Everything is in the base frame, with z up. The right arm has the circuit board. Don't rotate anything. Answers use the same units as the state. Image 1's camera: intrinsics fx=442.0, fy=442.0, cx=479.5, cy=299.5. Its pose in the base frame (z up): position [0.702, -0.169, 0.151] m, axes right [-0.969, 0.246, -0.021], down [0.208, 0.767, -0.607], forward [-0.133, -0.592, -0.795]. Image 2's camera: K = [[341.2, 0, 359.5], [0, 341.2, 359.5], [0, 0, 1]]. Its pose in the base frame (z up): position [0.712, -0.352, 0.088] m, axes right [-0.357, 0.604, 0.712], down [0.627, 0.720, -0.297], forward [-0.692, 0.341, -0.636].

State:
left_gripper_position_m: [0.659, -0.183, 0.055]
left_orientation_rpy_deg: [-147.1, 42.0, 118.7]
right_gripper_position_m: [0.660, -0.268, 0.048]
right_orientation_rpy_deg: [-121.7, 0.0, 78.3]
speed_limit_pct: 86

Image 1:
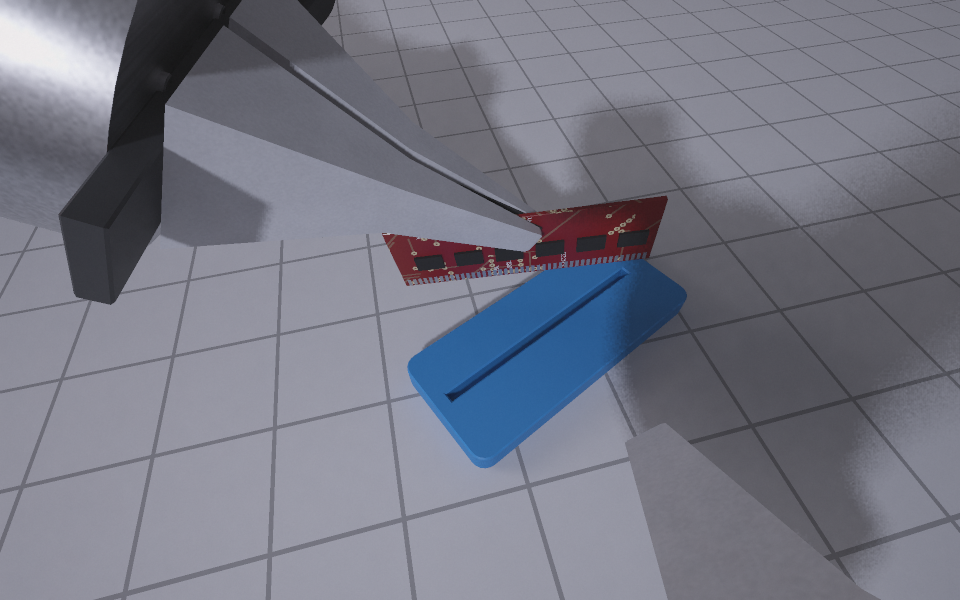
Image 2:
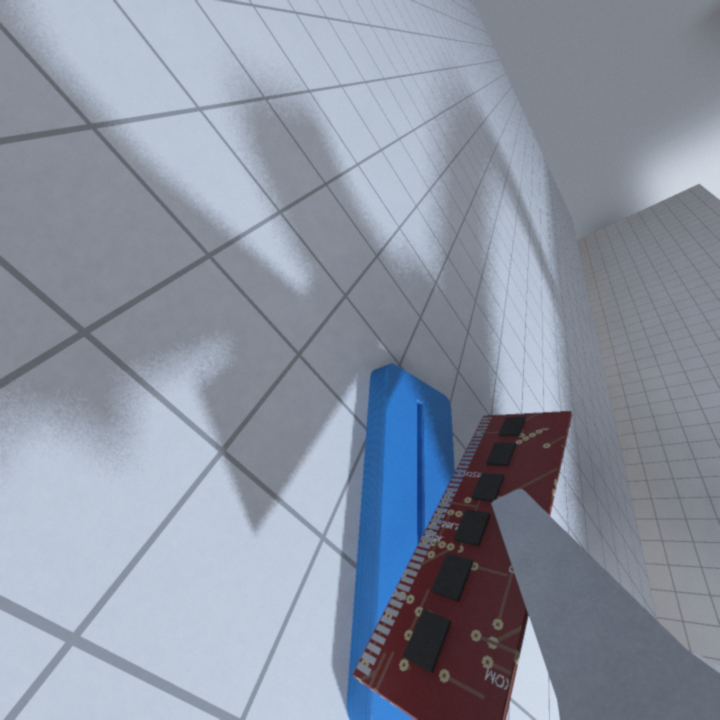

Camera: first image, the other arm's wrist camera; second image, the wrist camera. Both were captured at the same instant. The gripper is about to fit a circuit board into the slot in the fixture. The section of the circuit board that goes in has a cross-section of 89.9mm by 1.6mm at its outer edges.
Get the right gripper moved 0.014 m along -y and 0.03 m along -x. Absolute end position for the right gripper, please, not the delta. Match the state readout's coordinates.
[0.630, -0.282, 0.048]

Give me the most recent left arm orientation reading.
[-147.1, 42.0, 118.7]
